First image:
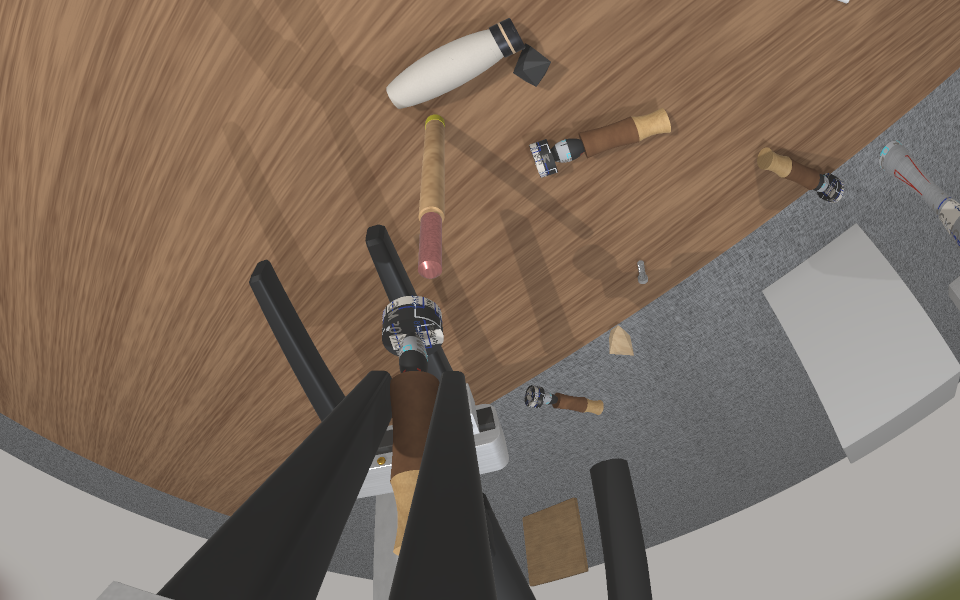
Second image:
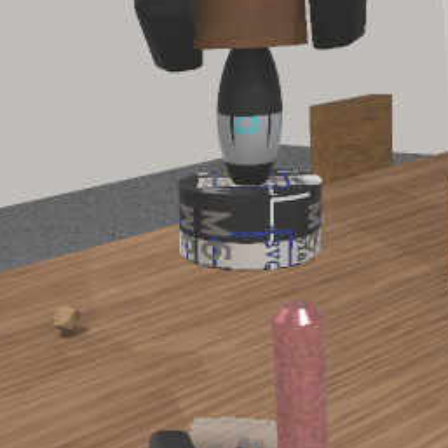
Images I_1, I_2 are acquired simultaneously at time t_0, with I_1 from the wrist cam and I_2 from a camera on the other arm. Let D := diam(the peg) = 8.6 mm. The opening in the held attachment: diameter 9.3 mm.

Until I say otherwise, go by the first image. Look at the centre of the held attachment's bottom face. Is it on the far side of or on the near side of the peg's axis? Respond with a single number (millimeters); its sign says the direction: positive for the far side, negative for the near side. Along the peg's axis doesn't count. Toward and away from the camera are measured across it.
+9.6

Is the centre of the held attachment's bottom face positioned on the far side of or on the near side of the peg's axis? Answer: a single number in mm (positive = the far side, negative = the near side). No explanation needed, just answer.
+9.6

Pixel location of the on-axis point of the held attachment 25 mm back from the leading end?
(414, 374)

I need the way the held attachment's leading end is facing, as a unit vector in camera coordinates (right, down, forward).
[-0.12, -0.71, 0.70]

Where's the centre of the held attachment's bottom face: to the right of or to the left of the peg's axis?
left

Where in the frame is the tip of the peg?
(429, 273)

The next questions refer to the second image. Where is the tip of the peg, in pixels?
(297, 304)

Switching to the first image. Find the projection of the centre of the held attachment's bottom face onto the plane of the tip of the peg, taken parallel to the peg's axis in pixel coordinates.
(413, 292)

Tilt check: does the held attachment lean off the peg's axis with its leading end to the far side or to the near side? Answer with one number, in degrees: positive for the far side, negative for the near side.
0

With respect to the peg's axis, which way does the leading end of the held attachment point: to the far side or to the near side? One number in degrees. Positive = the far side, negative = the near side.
0

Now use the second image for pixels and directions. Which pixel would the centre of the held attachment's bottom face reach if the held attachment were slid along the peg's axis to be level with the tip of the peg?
(253, 325)

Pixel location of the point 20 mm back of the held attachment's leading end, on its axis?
(249, 114)

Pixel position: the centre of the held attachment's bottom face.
(249, 251)

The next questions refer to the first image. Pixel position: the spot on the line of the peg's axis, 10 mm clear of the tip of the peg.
(429, 293)

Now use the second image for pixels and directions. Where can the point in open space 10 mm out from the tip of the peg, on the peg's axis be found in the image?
(295, 245)

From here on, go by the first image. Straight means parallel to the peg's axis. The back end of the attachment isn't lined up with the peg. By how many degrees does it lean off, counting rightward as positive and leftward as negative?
+3°

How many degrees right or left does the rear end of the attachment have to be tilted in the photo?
3° left.

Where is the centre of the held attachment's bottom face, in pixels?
(412, 316)

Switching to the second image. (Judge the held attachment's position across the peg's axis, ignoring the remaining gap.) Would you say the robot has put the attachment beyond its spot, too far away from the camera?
No

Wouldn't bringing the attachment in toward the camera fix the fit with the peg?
No
